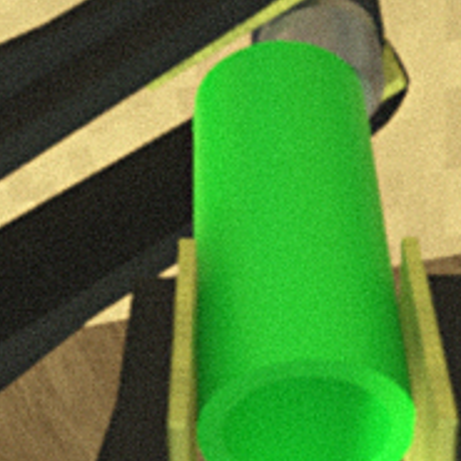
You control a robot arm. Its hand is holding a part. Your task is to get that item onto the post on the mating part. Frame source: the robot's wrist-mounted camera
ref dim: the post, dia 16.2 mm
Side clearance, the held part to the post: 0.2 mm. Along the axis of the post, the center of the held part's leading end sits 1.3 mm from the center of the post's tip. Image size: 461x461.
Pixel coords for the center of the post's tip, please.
(323, 99)

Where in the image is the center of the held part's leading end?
(279, 105)

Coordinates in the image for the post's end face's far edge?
(325, 138)

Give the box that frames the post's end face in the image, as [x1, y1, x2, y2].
[274, 58, 372, 138]

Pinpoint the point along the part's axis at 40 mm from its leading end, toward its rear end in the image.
(301, 364)

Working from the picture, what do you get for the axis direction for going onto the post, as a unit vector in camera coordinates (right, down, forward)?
[0.00, -0.51, 0.86]

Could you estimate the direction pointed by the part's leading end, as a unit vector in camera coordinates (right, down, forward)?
[-0.03, -0.57, 0.82]

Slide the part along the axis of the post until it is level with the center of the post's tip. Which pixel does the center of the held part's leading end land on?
(278, 99)

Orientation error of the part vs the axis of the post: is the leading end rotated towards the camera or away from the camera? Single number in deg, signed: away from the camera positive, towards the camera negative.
-5

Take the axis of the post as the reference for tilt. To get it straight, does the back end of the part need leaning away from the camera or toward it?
Toward the camera

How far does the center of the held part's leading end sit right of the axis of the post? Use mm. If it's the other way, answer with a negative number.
-5.6
